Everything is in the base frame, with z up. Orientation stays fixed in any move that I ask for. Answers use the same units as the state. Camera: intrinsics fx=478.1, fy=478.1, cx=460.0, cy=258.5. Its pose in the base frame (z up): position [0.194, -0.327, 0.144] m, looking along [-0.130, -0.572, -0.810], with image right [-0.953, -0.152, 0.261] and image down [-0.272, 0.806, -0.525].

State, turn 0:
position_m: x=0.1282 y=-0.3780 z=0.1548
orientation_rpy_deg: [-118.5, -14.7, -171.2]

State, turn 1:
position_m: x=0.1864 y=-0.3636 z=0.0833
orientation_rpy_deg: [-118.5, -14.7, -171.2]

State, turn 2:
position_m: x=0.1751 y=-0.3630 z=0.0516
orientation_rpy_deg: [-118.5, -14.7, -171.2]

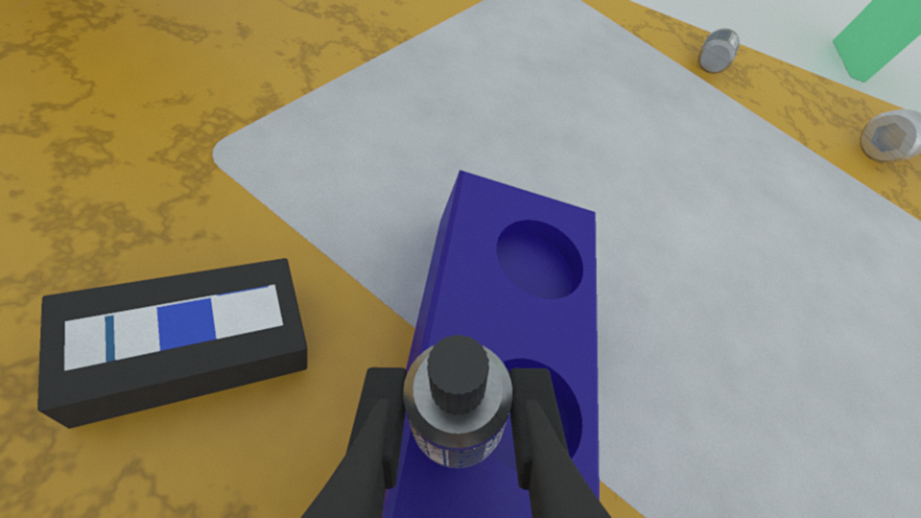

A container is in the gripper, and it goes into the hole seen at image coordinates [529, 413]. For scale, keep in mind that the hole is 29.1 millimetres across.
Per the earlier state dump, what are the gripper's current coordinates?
x=0.1751 y=-0.3630 z=0.0516

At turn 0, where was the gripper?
x=0.1282 y=-0.3780 z=0.1548

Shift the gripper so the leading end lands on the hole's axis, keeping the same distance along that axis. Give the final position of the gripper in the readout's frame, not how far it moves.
x=0.1558 y=-0.3709 z=0.0516
